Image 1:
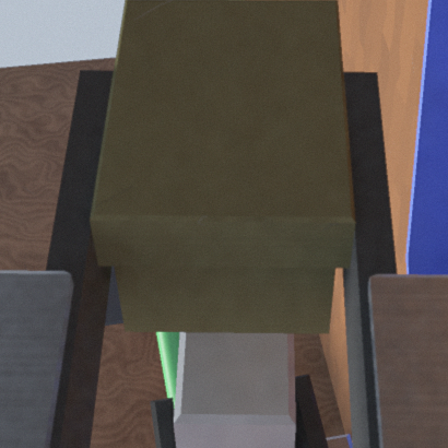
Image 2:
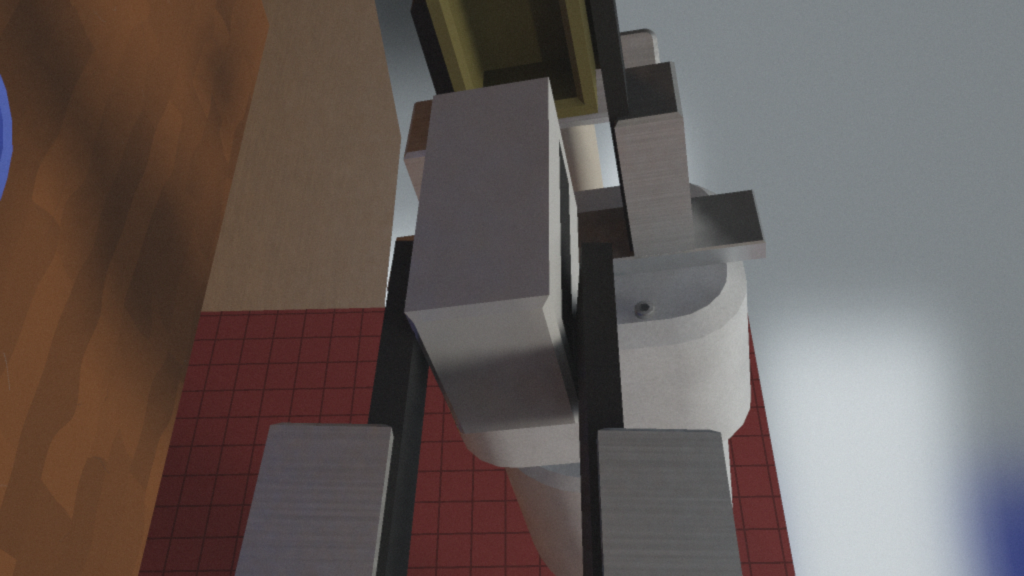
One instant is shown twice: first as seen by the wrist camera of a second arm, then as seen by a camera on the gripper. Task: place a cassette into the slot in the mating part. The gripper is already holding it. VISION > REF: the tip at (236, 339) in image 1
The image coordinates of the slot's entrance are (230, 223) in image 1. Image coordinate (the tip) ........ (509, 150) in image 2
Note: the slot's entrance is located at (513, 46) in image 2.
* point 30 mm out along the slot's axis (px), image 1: (233, 335)
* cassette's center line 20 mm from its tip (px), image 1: (237, 400)
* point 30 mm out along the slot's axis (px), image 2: (508, 149)
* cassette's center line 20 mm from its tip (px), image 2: (506, 233)
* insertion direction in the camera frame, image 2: [0.02, -0.75, 0.66]
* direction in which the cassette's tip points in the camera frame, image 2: [0.02, -0.75, 0.66]
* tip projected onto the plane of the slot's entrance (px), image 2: (513, 58)
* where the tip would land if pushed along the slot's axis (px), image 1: (234, 238)

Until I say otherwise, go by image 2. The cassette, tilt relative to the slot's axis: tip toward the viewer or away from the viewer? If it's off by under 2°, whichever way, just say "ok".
ok

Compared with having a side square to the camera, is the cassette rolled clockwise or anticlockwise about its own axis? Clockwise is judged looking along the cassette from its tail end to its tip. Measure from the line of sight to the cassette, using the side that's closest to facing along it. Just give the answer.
anticlockwise

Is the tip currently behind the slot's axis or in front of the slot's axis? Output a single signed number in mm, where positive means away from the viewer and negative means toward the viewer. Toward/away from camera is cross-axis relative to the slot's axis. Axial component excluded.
2.8

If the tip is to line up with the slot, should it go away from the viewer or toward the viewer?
toward

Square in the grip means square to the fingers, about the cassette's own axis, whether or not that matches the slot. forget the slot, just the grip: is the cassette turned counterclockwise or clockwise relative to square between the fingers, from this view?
counterclockwise
